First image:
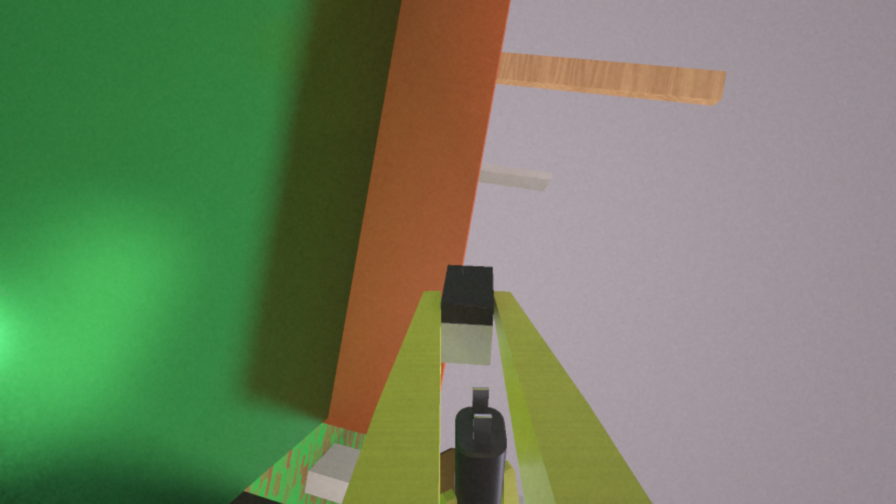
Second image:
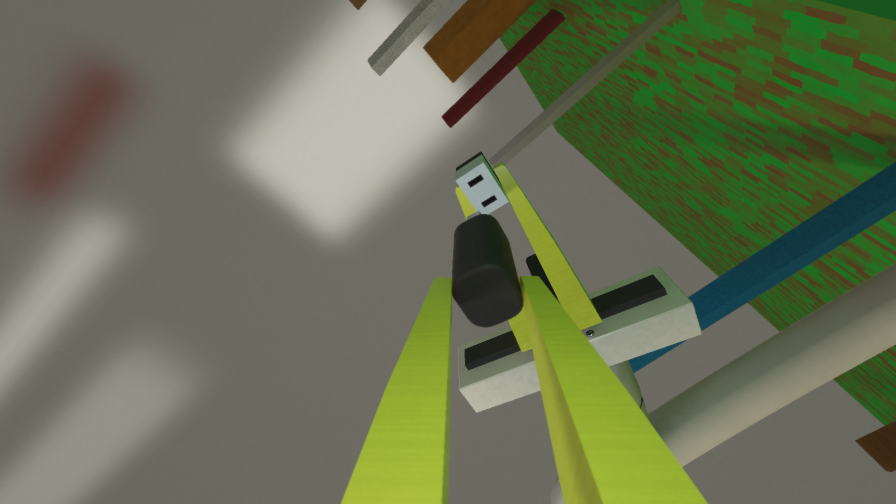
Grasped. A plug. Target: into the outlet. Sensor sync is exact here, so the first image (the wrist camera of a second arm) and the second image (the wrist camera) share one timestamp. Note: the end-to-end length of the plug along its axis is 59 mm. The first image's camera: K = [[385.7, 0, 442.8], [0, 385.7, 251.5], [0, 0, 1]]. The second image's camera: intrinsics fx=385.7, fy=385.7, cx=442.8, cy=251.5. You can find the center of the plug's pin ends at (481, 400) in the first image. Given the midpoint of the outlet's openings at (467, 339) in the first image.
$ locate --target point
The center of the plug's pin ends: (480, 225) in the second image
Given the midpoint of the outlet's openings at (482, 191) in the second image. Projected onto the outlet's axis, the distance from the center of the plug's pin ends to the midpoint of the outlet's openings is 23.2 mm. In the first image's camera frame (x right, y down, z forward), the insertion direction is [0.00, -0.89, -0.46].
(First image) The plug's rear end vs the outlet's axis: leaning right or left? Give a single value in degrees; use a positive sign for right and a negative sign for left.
0
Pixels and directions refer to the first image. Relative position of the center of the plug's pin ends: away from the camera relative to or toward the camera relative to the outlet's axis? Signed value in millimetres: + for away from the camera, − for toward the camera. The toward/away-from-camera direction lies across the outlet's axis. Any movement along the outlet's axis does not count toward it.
-6.1
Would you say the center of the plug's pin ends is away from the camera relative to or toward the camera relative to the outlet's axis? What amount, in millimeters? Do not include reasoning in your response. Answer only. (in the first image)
6.1 mm toward
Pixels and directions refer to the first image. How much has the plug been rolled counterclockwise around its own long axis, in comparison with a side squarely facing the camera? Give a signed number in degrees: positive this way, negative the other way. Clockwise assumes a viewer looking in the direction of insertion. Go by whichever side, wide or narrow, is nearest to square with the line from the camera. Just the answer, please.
-6
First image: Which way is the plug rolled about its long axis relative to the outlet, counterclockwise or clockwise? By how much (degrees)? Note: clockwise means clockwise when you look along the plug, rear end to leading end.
4 degrees clockwise
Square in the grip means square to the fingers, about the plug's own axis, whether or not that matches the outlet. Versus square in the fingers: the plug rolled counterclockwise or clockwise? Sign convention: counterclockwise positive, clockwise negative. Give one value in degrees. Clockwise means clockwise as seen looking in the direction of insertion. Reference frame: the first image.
29
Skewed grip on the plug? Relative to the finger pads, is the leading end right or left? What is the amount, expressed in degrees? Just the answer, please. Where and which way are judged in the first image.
1 degree left
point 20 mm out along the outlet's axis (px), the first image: (465, 380)
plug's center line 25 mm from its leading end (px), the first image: (479, 444)
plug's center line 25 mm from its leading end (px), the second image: (482, 250)
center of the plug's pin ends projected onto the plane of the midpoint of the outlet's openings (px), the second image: (478, 207)
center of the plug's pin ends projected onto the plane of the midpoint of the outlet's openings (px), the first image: (484, 352)
